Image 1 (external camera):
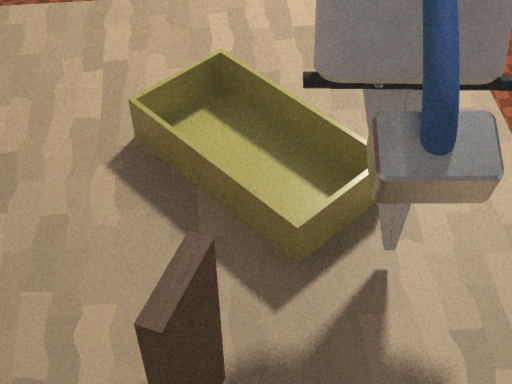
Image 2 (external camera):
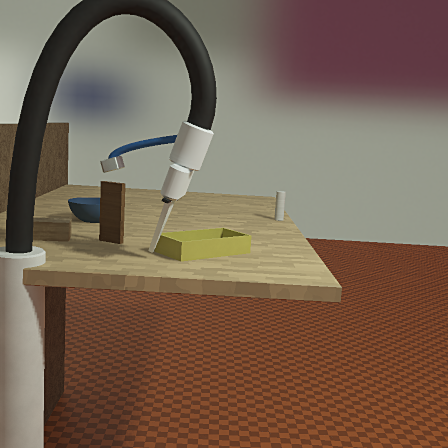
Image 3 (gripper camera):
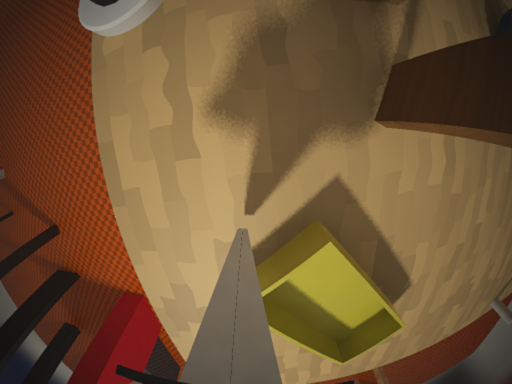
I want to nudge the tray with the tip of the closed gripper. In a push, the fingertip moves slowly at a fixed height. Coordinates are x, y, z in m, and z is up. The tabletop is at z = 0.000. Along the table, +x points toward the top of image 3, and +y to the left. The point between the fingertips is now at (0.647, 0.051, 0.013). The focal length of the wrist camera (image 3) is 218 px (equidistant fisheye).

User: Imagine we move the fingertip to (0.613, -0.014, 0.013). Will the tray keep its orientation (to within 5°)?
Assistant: No.

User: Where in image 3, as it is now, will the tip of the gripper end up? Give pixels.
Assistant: (322, 265)

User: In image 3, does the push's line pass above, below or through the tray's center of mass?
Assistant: Above it
